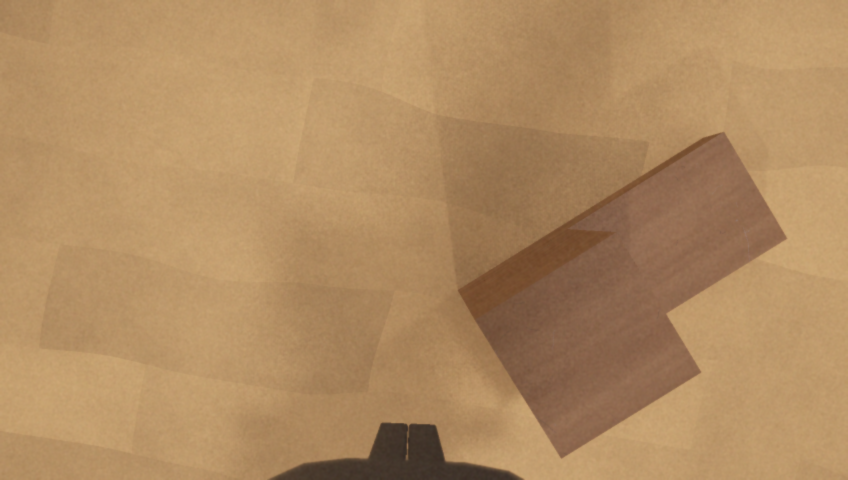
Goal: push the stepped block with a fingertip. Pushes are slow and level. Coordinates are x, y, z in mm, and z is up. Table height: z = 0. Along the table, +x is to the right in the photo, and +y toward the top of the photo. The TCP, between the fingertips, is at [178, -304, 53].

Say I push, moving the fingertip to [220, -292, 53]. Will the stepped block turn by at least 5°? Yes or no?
Yes

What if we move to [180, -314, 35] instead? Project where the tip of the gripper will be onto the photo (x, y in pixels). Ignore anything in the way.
[414, 453]

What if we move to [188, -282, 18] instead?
[438, 337]
